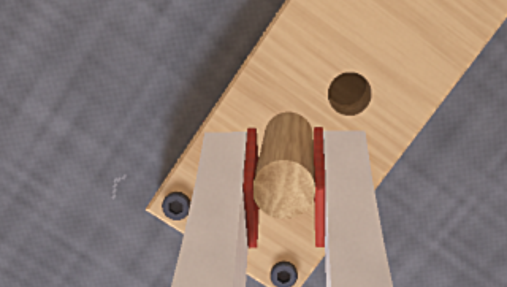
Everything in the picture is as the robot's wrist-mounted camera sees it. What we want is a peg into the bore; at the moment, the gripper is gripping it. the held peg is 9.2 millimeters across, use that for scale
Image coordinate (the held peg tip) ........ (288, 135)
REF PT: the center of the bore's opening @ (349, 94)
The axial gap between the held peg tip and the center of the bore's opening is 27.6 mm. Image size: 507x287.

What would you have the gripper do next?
Tilt the peg's rear end 2 degrees toward the top of the picture, pivoting on its leading end. Move the peg 0.013 m right and 0.003 m toward the top of the picture. Then push it straight in.
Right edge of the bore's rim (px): (371, 94)
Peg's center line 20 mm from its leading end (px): (286, 166)
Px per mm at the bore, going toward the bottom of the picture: 4.5
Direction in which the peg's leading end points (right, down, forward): [-0.01, -0.34, 0.94]
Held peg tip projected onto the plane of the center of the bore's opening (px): (290, 109)
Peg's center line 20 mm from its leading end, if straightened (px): (286, 162)
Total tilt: 2 degrees
